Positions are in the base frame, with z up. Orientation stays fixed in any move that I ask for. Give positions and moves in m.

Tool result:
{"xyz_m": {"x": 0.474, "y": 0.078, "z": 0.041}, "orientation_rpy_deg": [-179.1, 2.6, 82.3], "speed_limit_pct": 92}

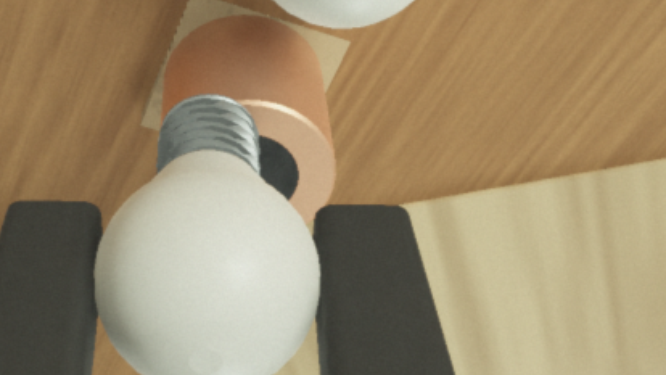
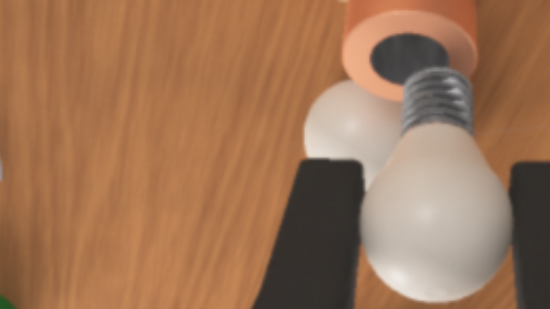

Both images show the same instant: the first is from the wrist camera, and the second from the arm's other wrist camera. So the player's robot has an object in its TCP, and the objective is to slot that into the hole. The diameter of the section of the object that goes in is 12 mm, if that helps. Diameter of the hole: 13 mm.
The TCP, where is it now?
{"x": 0.474, "y": 0.078, "z": 0.041}
